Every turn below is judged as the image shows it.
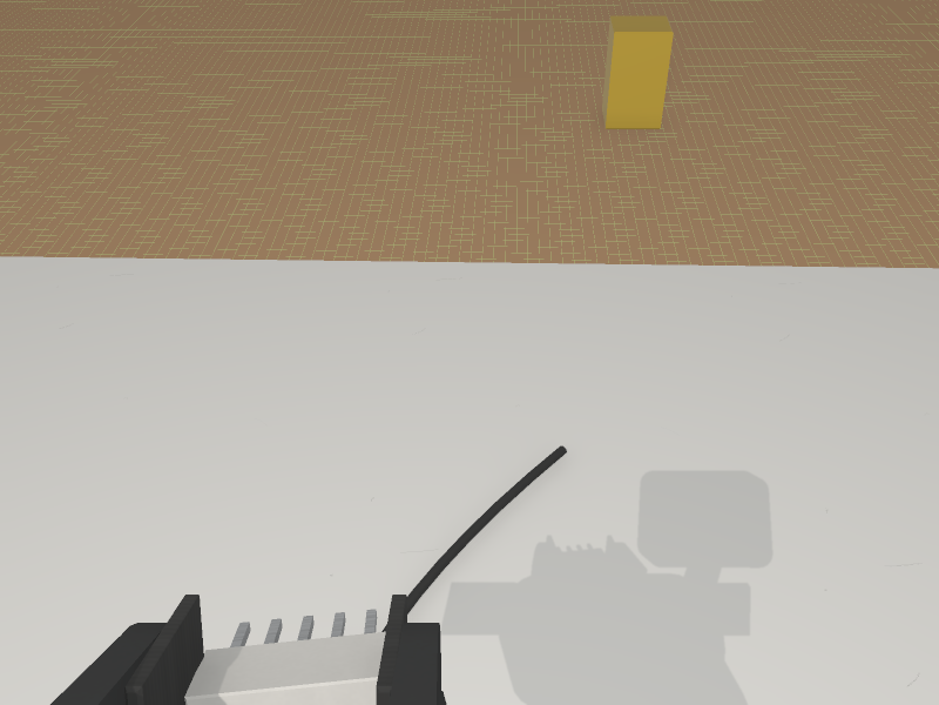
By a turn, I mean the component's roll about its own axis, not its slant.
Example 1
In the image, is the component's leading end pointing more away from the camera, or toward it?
Away
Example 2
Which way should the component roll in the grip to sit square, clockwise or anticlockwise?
Clockwise
